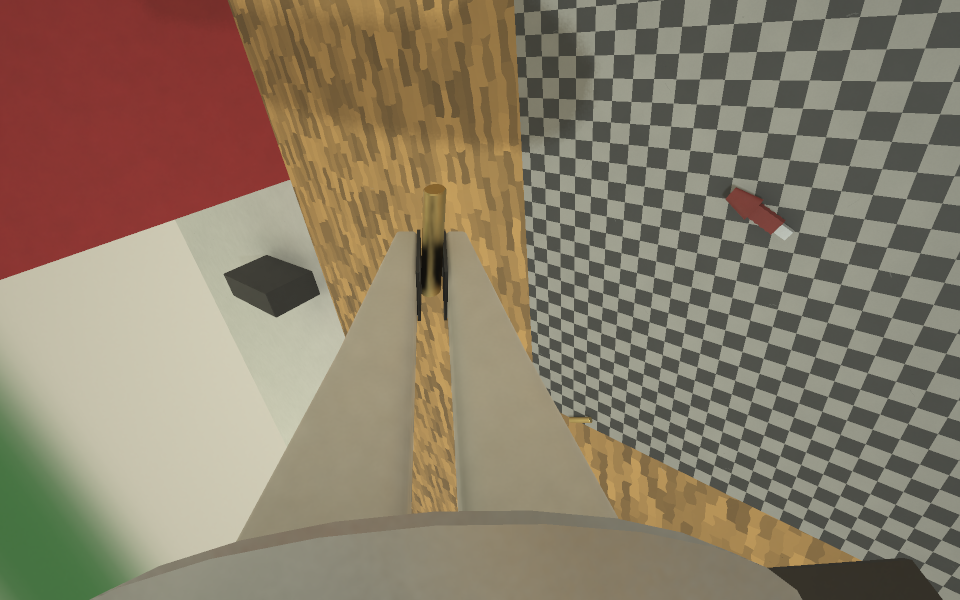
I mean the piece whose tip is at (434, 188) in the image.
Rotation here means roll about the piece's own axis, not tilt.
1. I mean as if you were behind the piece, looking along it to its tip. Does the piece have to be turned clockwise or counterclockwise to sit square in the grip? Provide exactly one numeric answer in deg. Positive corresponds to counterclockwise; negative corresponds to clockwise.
-21
